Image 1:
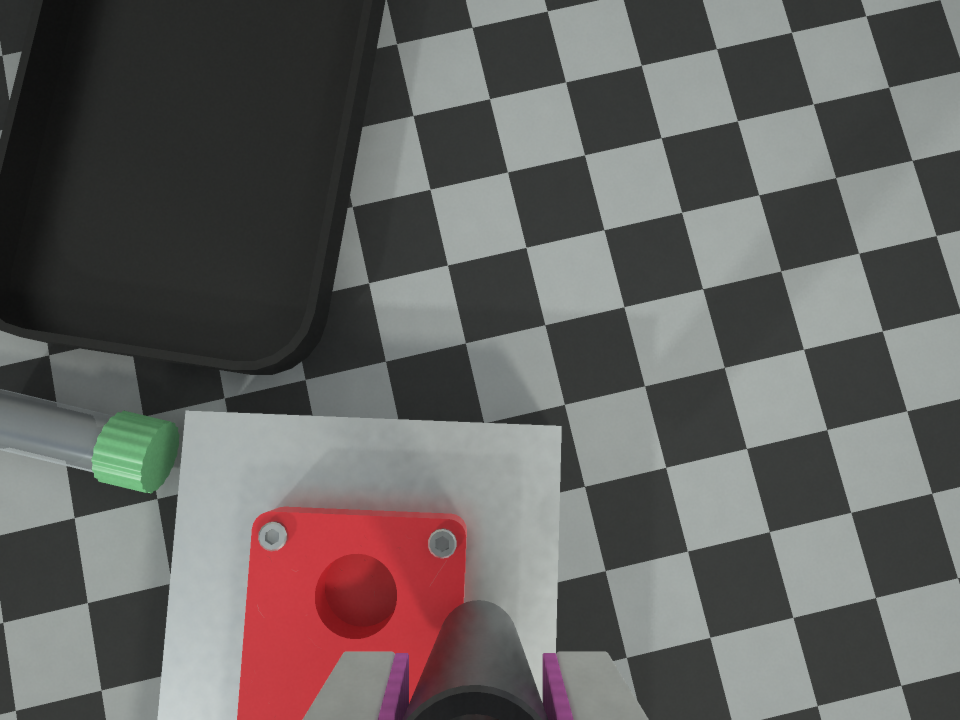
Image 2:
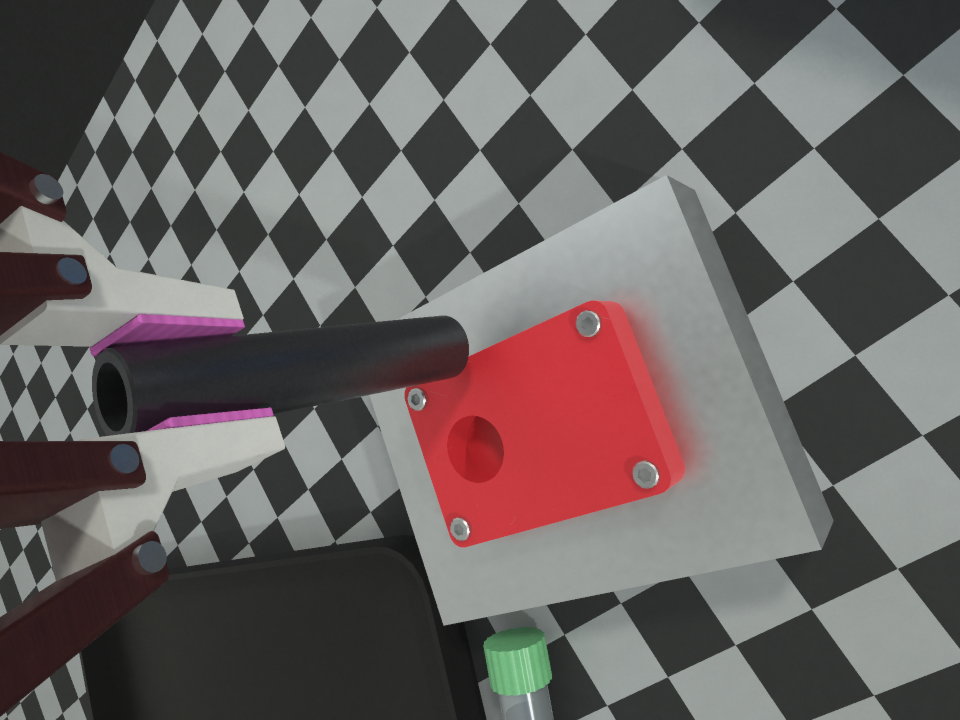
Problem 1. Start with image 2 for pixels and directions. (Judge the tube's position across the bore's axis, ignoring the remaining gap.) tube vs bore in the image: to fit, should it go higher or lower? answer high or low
low

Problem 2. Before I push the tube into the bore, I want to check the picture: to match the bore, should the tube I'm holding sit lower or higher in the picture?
lower

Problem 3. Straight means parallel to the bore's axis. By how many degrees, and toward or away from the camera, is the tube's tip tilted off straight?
7 degrees, toward the camera.

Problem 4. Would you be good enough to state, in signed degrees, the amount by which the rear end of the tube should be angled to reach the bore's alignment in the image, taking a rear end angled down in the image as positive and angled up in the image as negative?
-2°

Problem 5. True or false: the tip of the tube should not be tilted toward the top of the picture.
True
